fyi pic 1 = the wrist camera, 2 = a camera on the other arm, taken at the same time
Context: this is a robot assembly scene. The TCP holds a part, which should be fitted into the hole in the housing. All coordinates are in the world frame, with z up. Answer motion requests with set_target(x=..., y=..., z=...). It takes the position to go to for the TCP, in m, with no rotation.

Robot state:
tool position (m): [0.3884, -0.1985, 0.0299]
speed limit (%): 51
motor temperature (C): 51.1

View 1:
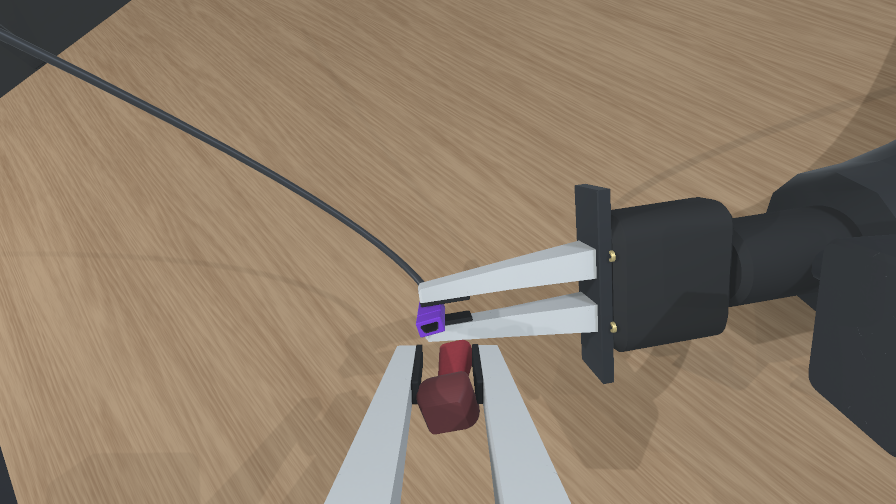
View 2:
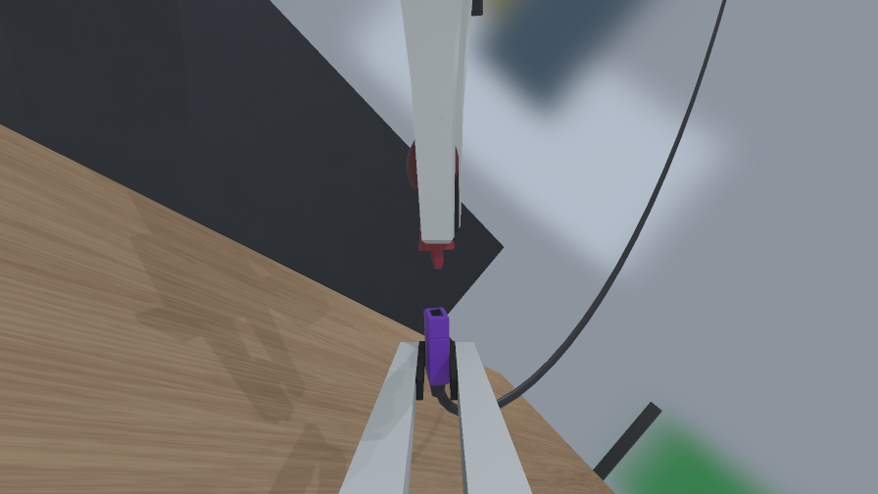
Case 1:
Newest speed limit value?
51%

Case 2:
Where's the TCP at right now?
[0.3884, -0.1985, 0.0299]

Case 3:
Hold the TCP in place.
set_target(x=0.3884, y=-0.1985, z=0.0299)
